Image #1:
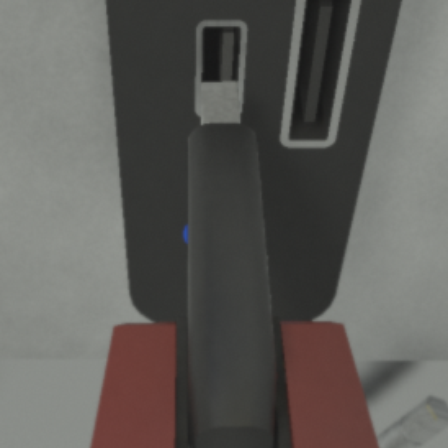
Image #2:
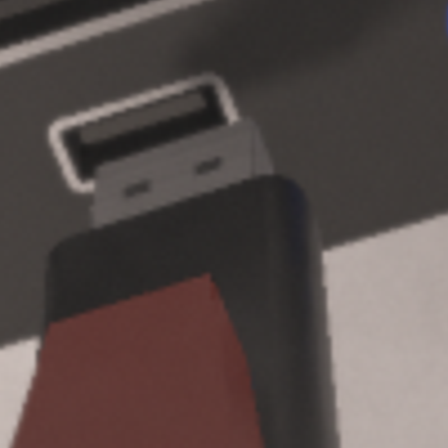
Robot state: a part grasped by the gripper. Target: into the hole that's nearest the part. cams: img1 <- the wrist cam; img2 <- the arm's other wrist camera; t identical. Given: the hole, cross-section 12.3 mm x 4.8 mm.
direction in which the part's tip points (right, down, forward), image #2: [0.00, -0.49, 0.87]
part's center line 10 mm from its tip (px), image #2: (183, 234)
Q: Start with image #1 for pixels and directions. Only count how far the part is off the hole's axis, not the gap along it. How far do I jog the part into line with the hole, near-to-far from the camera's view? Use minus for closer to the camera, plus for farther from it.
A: -2.9 mm
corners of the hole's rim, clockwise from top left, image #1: (202, 25), (241, 26), (236, 112), (200, 112)
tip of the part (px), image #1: (218, 123)
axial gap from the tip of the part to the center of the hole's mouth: 6.7 mm
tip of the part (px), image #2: (183, 166)
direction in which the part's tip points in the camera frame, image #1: [0.00, -0.80, 0.60]
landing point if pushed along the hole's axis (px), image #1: (217, 91)
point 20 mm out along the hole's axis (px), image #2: (140, 268)
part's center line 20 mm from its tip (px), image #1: (222, 233)
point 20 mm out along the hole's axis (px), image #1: (224, 173)
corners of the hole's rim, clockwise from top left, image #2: (56, 130), (213, 80), (234, 136), (79, 184)
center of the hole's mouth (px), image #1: (220, 71)
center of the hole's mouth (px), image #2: (145, 133)
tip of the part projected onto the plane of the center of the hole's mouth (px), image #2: (184, 124)
